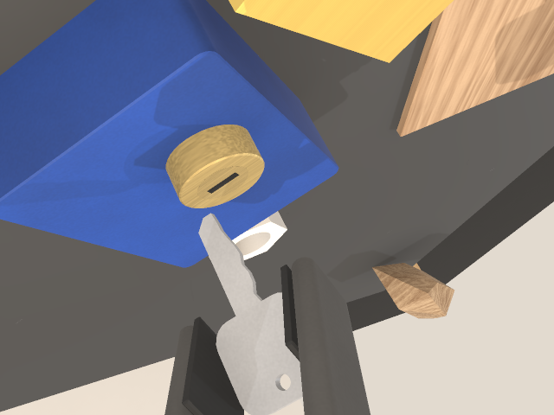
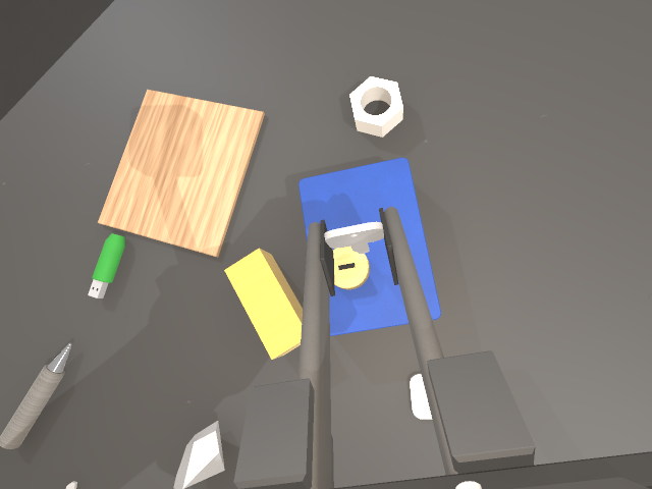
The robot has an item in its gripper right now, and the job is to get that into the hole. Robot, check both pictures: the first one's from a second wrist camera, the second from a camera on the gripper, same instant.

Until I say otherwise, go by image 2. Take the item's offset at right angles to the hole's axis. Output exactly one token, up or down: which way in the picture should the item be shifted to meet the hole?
down
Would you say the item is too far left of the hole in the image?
No
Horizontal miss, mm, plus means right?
8.7 mm
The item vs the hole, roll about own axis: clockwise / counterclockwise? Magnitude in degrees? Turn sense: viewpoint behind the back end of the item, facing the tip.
Counterclockwise, 0.3°
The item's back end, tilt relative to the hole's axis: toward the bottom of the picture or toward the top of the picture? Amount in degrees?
Up, 1.3°
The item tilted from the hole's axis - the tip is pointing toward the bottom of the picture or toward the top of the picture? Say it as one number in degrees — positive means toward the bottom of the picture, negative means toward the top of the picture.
1.3
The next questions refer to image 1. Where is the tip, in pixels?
[208, 216]
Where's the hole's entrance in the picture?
[223, 182]
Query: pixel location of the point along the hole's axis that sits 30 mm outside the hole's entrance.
[271, 281]
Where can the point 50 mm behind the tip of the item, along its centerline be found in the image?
[287, 386]
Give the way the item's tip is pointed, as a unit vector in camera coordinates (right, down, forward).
[-0.42, -0.83, 0.36]
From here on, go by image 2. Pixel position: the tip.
[361, 252]
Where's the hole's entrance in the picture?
[346, 266]
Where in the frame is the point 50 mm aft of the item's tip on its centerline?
[353, 231]
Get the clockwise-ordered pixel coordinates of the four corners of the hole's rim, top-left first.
[338, 265], [354, 262], [355, 267], [338, 270]
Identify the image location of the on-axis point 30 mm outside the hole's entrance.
[339, 259]
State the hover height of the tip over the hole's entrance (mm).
3.0 mm
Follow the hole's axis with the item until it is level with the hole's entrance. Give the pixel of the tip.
[362, 252]
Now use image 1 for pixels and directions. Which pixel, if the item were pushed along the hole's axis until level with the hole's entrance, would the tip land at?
[204, 207]
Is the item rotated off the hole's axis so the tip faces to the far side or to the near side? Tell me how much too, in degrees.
Near side, 1.3°
